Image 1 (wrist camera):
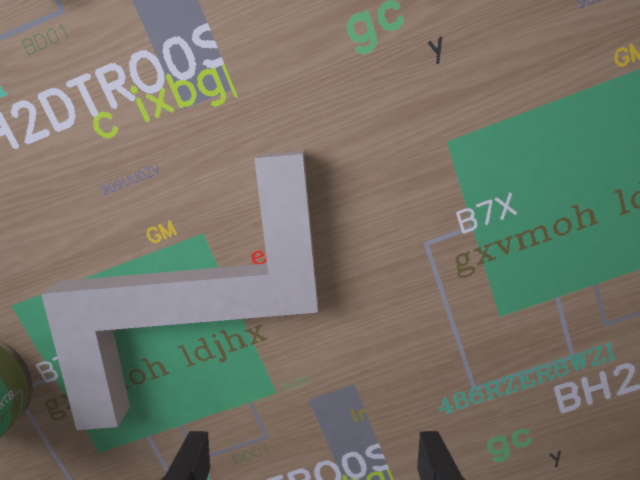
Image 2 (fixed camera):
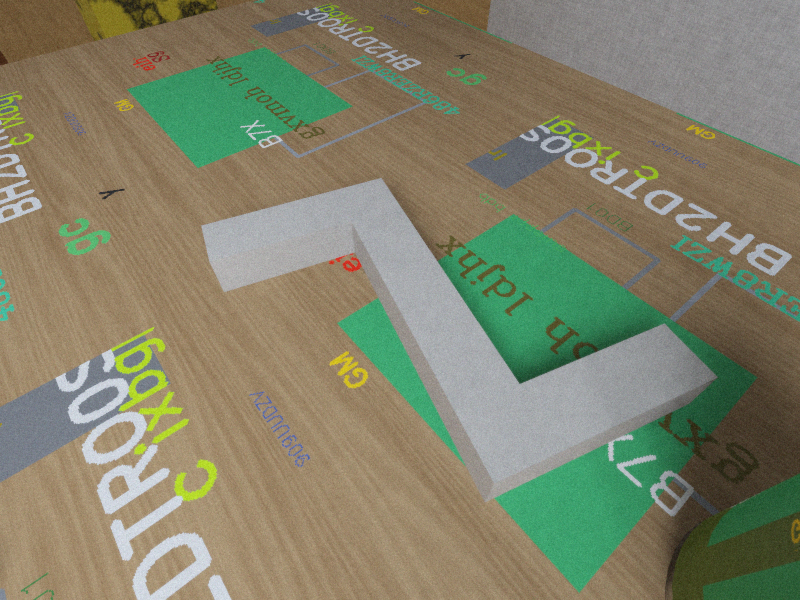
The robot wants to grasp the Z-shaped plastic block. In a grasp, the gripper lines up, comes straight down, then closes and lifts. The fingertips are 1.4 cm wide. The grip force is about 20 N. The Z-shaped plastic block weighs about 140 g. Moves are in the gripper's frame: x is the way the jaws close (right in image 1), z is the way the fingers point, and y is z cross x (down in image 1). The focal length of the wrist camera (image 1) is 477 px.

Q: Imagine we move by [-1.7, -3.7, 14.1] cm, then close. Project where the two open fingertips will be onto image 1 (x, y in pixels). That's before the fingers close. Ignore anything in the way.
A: [228, 229] and [343, 230]

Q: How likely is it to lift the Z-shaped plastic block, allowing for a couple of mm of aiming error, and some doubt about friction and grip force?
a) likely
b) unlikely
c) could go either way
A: a
